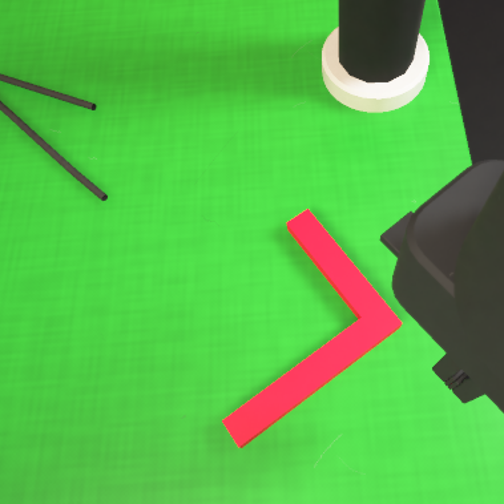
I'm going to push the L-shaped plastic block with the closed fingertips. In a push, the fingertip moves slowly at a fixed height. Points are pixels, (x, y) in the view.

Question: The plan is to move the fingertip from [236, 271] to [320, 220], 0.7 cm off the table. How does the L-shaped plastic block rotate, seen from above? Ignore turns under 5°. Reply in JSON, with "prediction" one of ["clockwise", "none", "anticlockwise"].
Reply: {"prediction": "clockwise"}
